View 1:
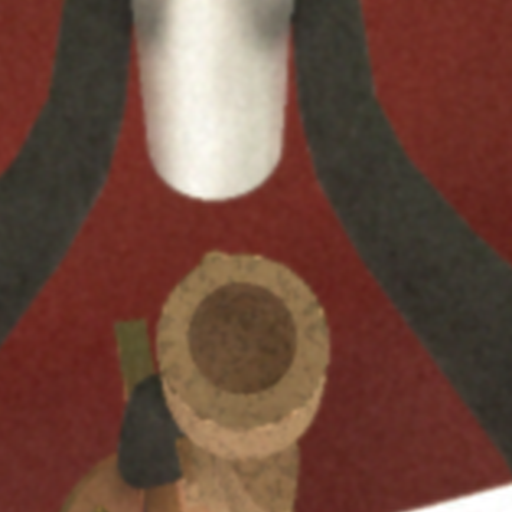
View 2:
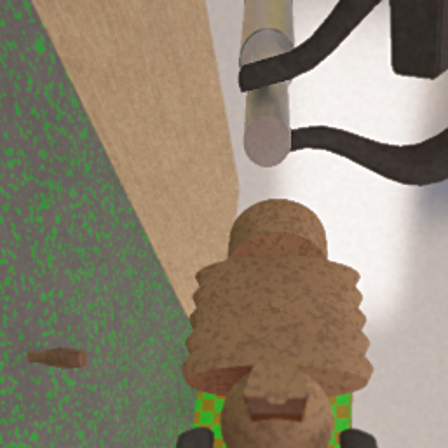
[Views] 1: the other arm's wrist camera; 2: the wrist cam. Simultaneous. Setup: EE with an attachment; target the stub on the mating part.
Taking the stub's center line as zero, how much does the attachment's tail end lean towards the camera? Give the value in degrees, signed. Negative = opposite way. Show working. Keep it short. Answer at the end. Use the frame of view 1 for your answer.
Leading end at [242, 335]
50 mm back along its center line: [241, 442]
If it were straight, that would be at [240, 446]
The difference has a component of 4.5 px farther from the camera
At about 5.74 px/mm, that's 4.5 / 5.74 = 0.8 mm
Its tail end leans asin(0.8 / 50) = 1° that way, so its leading end points closer to the camera
Final answer: -1
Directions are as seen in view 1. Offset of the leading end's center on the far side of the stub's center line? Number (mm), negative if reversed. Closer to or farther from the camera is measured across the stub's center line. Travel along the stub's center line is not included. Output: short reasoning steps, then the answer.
View 1: leading end at [242, 335], stub at [214, 138]
View 2: leading end at [277, 244], stub at [267, 142]
Let g be the gap along the axis, d the offset away from view 1's camera, and s the offset to the right in view 1
s ≈ 3.7 mm
In view 1 it looks 29.5 mm out along the axis: 0.57 g - 0.82 d + 0.03 s = 29.5
In view 2 it looks 3.1 mm across the axis (right is positive): -0.96 d + 0.28 s = 3.1
Solving: g = 48.5 mm, d = -2.2 mm
Final answer: -2.2
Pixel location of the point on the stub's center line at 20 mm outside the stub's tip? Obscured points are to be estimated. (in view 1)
[216, 227]
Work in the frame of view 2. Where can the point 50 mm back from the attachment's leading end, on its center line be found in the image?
[276, 394]
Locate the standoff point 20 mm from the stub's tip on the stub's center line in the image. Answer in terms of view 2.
[267, 176]
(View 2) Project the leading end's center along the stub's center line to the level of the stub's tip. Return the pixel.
[276, 152]
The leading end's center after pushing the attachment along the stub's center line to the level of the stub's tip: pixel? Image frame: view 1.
[246, 154]
